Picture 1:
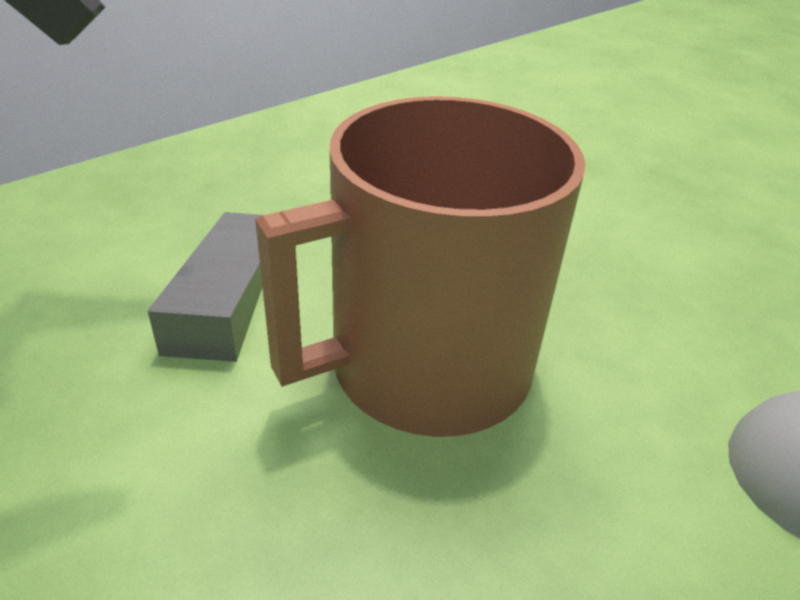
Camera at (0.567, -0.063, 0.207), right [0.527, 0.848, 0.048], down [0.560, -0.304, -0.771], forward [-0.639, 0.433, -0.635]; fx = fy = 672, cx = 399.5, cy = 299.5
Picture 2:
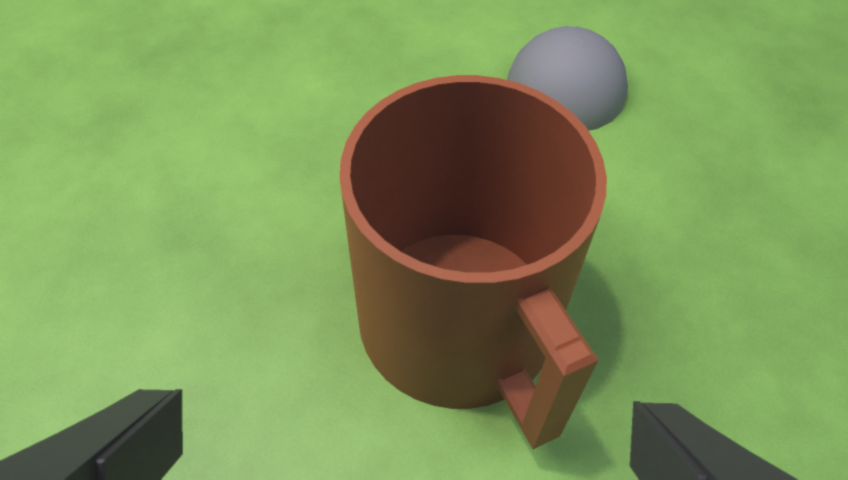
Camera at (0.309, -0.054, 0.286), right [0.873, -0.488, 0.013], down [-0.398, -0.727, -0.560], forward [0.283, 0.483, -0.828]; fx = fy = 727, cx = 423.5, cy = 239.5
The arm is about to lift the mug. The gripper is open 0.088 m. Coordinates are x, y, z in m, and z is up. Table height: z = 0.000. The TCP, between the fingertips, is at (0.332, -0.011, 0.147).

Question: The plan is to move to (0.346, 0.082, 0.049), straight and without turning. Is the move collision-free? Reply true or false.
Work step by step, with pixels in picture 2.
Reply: Path of the gripper's tip: (406, 427) to (324, 288)
Height above the table: 0.147 m to 0.049 m
After 0.088 m, a finger hits the mug at (488, 303).
Answer: false

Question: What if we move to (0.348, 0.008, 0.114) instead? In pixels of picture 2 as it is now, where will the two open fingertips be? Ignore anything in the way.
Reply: (254, 376) and (604, 385)

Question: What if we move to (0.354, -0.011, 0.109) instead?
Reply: (312, 432) and (665, 441)

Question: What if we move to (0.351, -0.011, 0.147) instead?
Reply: (276, 376) and (707, 387)
